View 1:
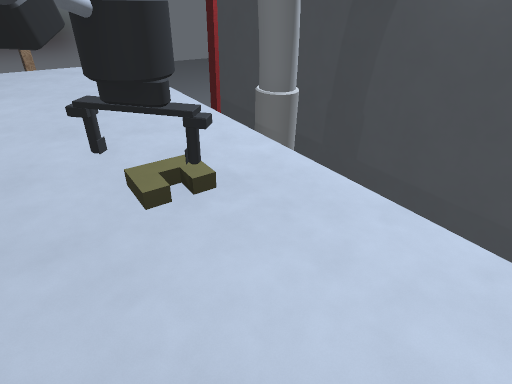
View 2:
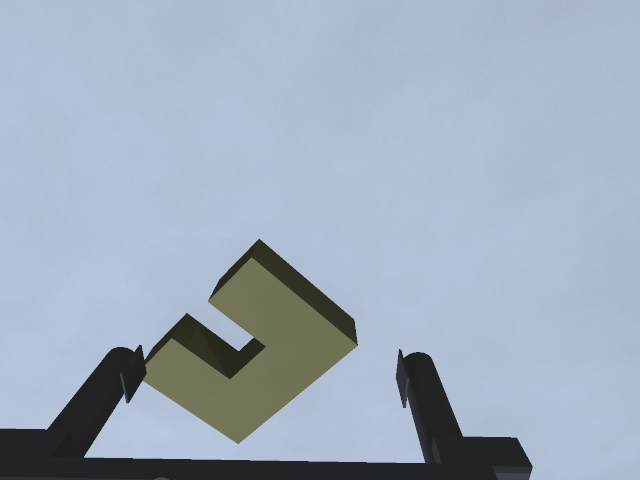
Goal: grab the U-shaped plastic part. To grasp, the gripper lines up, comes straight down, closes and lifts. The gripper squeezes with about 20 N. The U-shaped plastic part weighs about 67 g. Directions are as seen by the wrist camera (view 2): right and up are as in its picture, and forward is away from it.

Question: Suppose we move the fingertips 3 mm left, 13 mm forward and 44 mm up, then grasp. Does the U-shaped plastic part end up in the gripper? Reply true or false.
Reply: false

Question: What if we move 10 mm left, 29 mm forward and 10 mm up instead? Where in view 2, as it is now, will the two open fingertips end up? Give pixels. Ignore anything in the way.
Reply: (151, 315) and (360, 318)

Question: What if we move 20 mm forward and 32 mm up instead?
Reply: (166, 264) and (387, 268)
